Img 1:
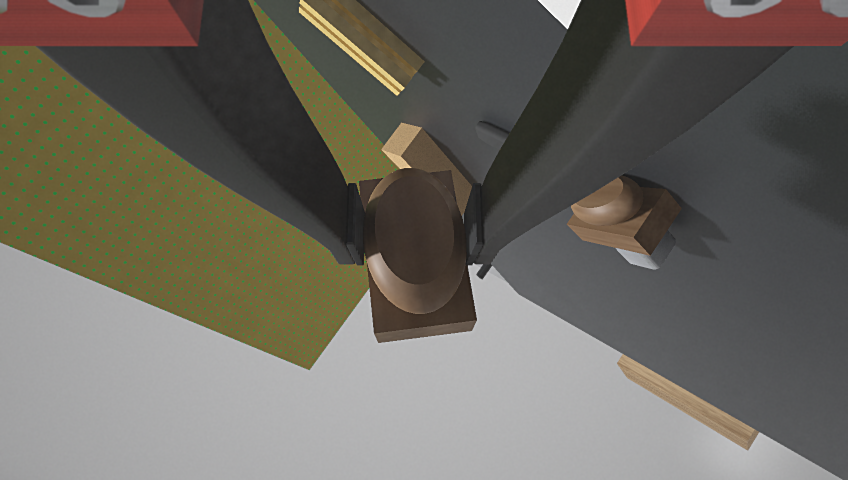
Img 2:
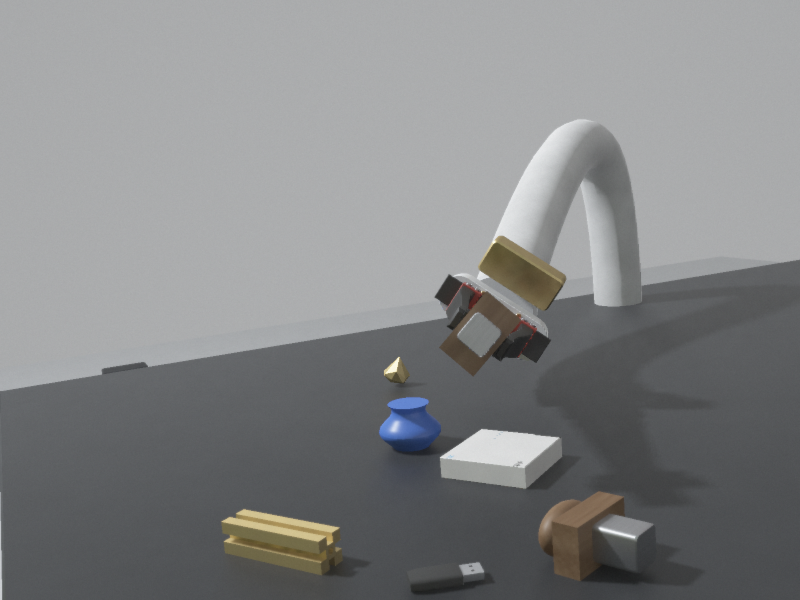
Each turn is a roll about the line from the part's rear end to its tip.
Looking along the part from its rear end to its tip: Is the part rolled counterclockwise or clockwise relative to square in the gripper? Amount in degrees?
Counterclockwise, 7°
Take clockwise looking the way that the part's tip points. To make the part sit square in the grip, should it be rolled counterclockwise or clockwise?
Clockwise
